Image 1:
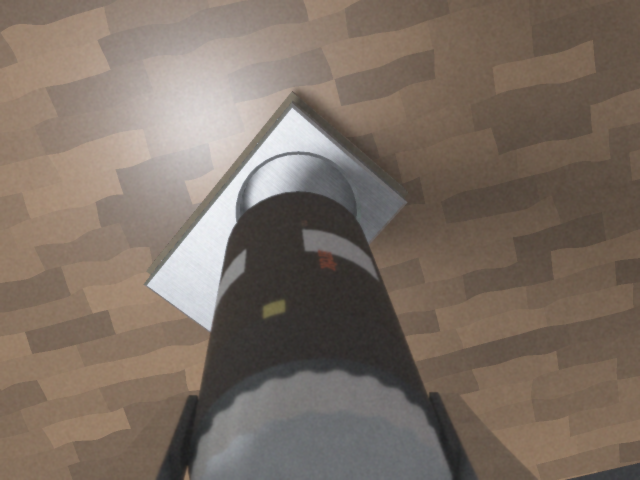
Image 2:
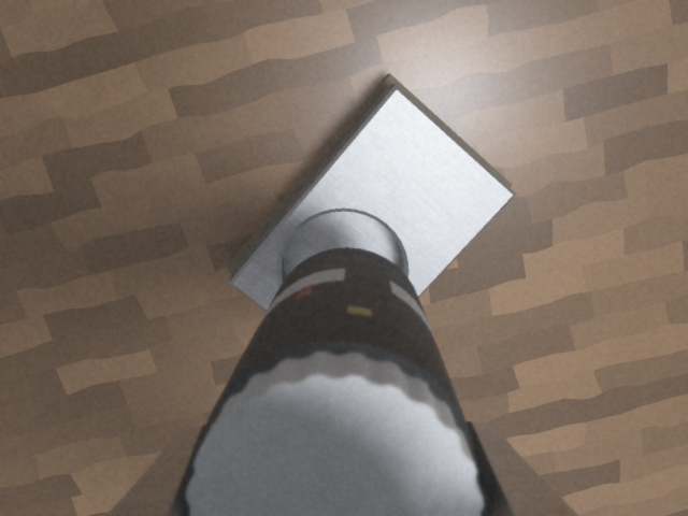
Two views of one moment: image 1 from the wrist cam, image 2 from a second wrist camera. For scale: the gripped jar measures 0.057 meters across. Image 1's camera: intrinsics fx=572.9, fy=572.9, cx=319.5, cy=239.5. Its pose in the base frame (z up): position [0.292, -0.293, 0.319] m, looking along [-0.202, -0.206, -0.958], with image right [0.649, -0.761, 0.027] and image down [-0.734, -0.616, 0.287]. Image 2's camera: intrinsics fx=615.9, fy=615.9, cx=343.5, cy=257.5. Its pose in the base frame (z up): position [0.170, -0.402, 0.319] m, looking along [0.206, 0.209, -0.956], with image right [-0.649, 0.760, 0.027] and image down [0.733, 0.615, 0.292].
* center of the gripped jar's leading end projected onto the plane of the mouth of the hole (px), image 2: (342, 269)
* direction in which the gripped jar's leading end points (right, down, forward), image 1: [-0.08, -0.39, 0.92]
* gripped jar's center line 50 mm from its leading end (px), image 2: (343, 367)
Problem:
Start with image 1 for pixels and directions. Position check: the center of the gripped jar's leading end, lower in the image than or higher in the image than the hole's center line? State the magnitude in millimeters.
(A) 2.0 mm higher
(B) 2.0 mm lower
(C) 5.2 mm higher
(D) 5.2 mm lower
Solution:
B
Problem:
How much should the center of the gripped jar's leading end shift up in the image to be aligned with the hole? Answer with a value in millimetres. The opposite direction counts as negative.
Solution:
2.0
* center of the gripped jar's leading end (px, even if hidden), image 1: (297, 257)
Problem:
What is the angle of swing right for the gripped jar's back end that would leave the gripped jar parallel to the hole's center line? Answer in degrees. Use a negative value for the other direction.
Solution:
-3
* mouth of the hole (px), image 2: (342, 273)
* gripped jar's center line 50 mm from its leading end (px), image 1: (303, 322)
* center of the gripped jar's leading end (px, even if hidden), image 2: (347, 320)
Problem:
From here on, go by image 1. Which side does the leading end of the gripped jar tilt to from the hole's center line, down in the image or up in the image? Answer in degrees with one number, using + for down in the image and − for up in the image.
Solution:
-6
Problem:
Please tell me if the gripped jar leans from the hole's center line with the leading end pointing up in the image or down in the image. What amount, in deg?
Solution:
up, 6 degrees
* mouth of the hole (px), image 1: (298, 214)
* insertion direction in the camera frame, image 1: [-0.03, -0.29, 0.96]
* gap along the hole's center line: 62.8 mm
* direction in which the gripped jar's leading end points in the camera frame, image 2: [0.02, -0.18, 0.98]
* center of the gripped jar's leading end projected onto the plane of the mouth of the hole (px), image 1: (298, 218)
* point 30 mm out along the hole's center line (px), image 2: (344, 294)
